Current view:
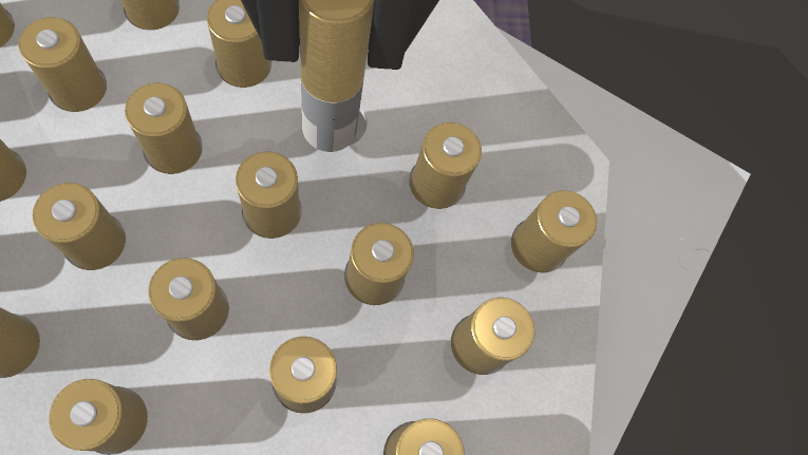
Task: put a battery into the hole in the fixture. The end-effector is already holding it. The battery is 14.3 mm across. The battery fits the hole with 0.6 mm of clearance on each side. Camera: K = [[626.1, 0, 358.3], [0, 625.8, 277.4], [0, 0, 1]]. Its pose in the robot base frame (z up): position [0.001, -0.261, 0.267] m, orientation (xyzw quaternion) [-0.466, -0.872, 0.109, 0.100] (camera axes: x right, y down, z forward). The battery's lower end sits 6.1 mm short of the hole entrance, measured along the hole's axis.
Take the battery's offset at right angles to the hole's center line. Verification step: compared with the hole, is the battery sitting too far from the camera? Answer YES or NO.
NO
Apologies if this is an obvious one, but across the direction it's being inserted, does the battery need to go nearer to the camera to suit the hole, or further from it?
further
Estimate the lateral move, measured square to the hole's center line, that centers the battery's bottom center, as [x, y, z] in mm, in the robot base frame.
[-6.1, -0.9, 0.0]
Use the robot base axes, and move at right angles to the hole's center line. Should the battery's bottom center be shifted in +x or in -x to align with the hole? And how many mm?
6.1 mm -x
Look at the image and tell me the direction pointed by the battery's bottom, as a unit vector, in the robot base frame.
[0.00, 0.00, -1.00]
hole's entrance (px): (338,121)
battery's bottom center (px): (329,128)
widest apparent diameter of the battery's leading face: 55 px
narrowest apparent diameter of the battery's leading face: 48 px
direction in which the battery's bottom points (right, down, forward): [-0.07, 0.28, 0.96]
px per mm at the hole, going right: 3.7
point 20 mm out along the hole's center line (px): (342,78)
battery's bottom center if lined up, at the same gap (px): (339,109)
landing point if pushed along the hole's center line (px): (329,139)
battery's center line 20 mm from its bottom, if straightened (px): (332,83)
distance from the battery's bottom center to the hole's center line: 6.2 mm
